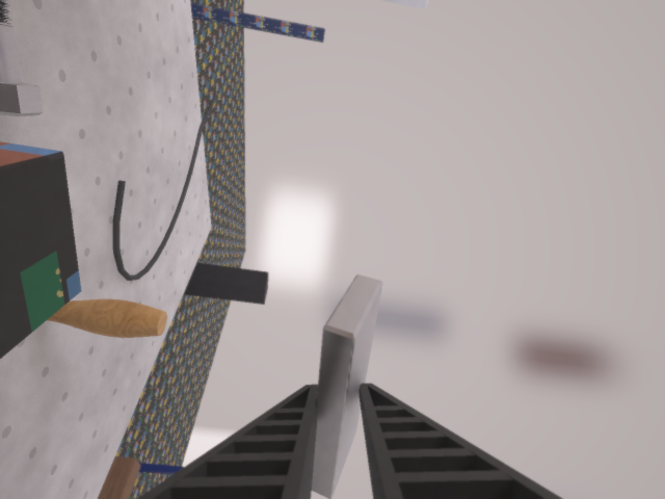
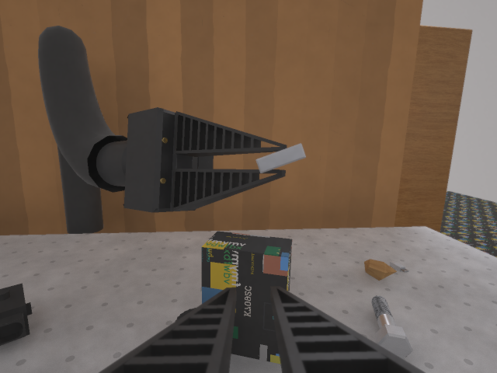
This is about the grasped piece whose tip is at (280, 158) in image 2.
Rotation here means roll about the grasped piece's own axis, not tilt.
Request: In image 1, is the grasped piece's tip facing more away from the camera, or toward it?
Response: away
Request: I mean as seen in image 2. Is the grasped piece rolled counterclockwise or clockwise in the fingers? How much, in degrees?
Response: 22° counterclockwise
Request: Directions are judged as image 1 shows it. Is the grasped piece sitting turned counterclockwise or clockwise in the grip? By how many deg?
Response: 22° clockwise
